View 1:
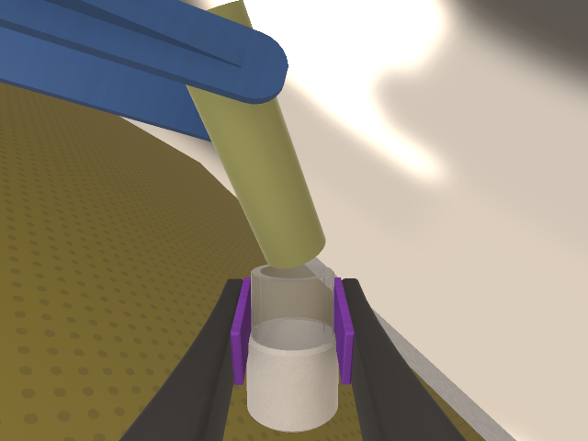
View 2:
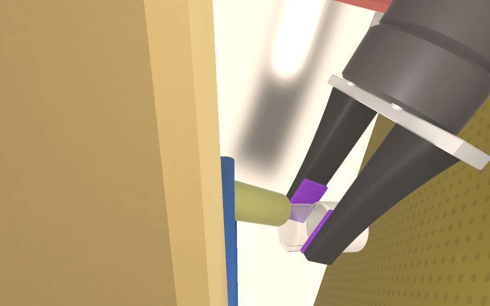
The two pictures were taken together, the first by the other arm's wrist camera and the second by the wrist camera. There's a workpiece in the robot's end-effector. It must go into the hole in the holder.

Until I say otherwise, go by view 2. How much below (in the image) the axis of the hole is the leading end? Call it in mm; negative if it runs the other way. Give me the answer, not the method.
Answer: -9

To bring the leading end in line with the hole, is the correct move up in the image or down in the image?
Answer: Down

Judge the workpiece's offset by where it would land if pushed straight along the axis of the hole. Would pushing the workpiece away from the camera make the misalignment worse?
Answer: No

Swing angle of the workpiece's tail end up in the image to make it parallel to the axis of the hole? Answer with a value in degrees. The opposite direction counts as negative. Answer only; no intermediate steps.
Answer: -6

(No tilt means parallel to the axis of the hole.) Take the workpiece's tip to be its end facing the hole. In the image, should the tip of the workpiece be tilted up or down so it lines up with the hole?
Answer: up

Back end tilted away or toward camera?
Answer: toward

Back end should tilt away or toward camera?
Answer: away
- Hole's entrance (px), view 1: (292, 270)
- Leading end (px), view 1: (295, 247)
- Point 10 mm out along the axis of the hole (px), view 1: (292, 237)
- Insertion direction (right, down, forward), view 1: [0.00, 1.00, 0.08]
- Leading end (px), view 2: (277, 209)
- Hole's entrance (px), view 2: (287, 227)
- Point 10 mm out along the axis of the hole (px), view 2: (269, 227)
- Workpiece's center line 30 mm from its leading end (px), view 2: (238, 201)
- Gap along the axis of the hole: 9 mm
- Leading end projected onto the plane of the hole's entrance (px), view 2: (292, 209)
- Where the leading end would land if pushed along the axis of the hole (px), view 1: (295, 279)
